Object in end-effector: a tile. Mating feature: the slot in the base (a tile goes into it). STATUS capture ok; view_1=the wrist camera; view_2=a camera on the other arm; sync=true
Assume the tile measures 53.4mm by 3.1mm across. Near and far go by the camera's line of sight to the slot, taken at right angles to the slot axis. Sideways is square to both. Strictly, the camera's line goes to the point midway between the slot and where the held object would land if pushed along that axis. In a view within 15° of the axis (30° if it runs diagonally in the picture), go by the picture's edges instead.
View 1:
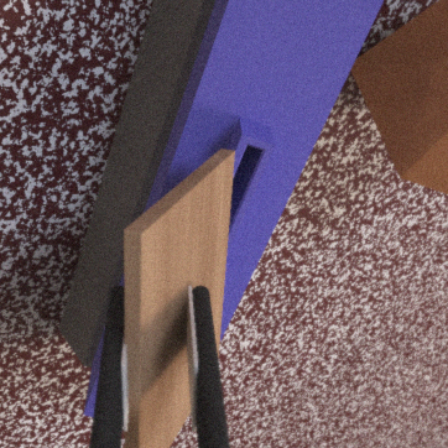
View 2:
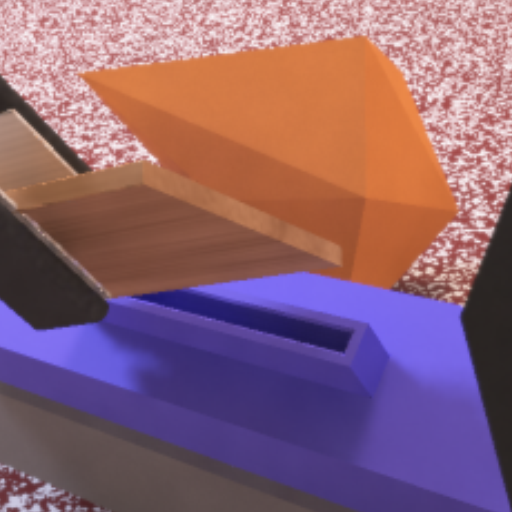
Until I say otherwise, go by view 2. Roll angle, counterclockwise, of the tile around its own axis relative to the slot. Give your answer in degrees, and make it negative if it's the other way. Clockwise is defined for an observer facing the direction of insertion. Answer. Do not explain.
18
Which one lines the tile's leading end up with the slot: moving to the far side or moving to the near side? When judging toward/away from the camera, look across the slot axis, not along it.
near side
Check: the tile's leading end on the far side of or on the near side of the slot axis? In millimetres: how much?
1.1 mm to the far side
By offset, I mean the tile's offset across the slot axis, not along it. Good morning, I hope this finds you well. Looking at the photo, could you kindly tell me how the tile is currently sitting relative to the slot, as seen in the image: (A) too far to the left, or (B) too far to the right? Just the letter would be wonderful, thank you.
B
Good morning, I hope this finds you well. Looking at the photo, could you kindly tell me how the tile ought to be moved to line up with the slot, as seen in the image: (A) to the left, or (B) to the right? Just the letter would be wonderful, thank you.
A
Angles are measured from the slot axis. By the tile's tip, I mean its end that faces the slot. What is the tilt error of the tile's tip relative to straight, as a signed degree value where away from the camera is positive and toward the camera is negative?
+10°
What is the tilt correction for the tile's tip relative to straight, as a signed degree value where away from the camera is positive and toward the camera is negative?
-10°
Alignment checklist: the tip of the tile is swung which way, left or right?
right
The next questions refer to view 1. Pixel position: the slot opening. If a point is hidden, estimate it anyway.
[210, 253]
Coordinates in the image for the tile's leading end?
[219, 266]
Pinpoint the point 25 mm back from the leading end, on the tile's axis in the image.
[182, 314]
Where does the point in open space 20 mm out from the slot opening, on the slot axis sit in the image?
[212, 301]
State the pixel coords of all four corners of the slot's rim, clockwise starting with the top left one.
[247, 145], [263, 151], [180, 340], [167, 337]
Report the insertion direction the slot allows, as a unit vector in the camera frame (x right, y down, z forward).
[0.04, -0.61, 0.79]
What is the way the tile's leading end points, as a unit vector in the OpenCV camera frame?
[0.37, -0.46, 0.81]
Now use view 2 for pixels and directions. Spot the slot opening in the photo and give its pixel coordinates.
[199, 304]
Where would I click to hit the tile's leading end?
[191, 278]
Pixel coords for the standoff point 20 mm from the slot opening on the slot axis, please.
[145, 239]
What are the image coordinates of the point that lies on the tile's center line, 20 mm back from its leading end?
[117, 254]
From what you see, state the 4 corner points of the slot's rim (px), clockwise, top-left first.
[82, 265], [351, 331], [342, 352], [73, 281]
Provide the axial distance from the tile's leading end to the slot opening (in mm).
4.9
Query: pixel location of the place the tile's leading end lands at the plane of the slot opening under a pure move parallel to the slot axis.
[203, 293]
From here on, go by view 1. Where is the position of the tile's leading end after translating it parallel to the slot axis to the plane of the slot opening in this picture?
[218, 255]
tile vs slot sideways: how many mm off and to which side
1.9 mm, right
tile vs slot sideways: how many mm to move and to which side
1.9 mm, left
